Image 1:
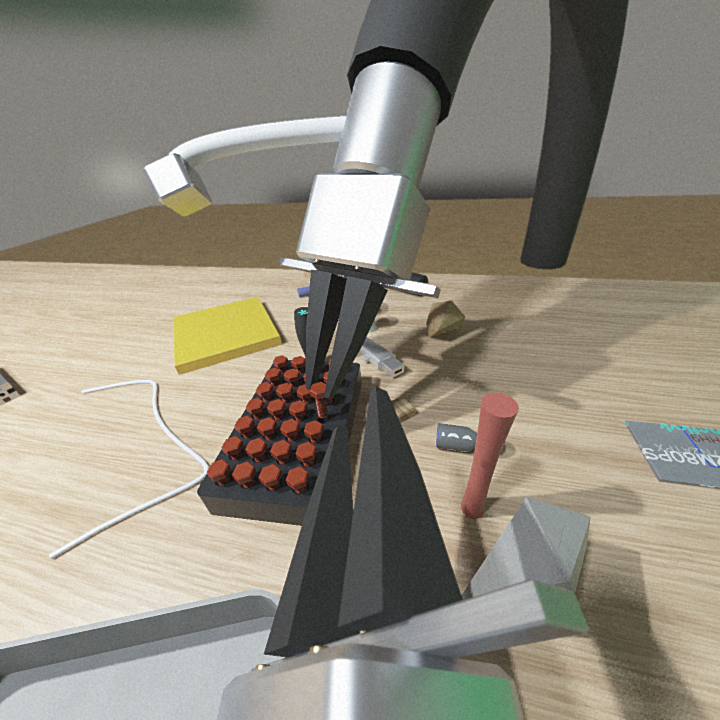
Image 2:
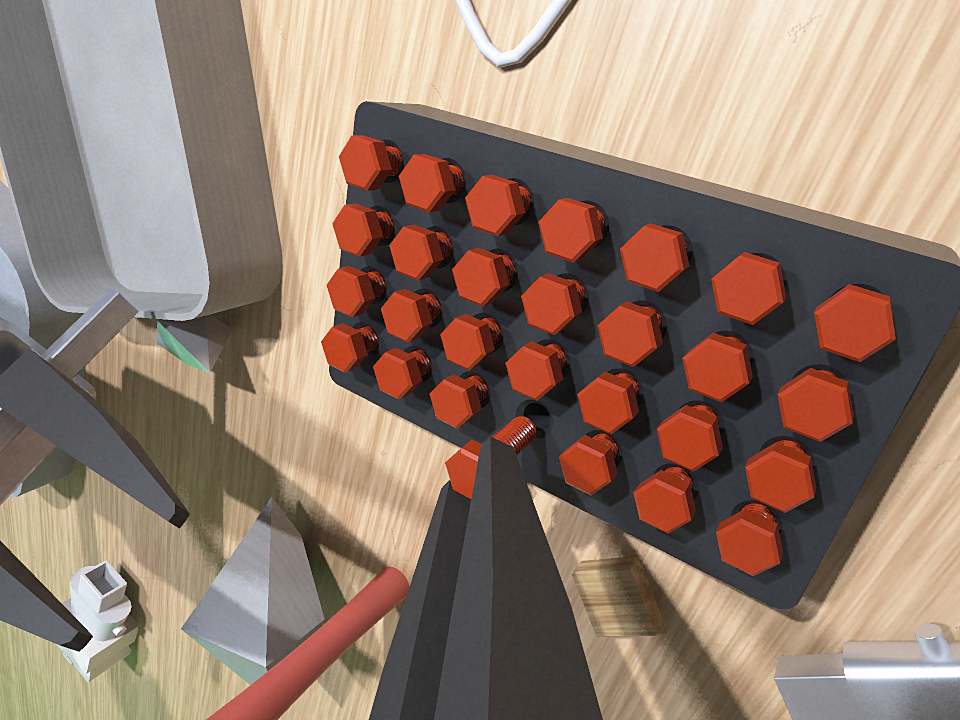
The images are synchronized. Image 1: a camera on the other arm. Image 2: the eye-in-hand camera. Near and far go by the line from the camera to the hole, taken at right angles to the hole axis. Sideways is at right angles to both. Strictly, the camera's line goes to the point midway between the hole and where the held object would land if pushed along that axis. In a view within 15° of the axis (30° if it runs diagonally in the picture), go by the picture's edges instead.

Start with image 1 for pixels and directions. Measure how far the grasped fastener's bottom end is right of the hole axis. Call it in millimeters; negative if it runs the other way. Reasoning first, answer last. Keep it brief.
Leading end at (323, 414), hole at (322, 418)
Gap along the axis ≈ 4.8 mm
Pushed straight in, it lands at (323, 419)
Its miss has a component of 1.5 px right
Scale that way ≈ 1.26 px/mm
Offset = 1.5 / 1.26 = 1.2 mm
Final answer: 1.2
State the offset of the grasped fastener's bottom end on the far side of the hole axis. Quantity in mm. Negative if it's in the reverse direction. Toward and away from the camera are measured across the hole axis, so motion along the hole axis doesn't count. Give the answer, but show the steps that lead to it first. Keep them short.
Image 1: leading end at (323, 414), hole at (322, 418)
Image 2: leading end at (524, 429), hole at (534, 419)
Let g be the gap along the axis, d the offset away from image 1's camera, and s the offset to the right in image 1
s ≈ 1.2 mm
In image 1 it looks 2.7 mm out along the axis: 0.7 g + 0.71 d = 2.7
In image 2 it looks 3.9 mm out along the axis: 0.57 g - 0.65 d + 0.51 s = 3.9
Solving: g = 4.8 mm, d = -0.9 mm
Final answer: -0.9
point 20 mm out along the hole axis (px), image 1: (318, 400)
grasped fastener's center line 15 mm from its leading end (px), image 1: (320, 401)
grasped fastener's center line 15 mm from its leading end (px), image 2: (496, 452)
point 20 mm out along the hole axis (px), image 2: (499, 447)
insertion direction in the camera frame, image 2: [0.51, -0.29, 0.81]
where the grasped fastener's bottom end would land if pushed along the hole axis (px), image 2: (531, 422)
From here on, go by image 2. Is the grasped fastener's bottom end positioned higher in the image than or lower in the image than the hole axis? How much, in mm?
0.4 mm lower
